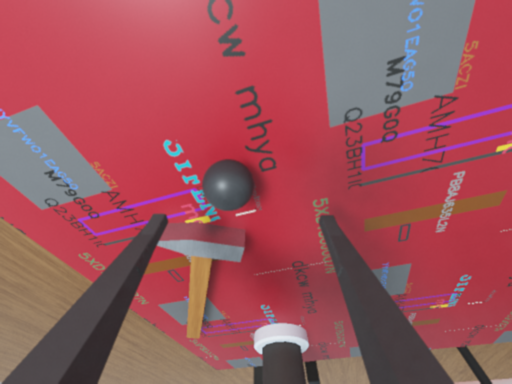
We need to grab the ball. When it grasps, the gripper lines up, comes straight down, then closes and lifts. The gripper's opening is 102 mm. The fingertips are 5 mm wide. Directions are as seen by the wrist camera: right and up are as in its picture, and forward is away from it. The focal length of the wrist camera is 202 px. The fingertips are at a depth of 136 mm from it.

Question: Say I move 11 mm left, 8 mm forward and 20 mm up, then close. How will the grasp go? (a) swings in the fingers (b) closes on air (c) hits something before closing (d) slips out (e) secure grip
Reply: e

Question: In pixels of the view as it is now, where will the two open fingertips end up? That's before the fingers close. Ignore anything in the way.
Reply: [156, 188] and [299, 189]
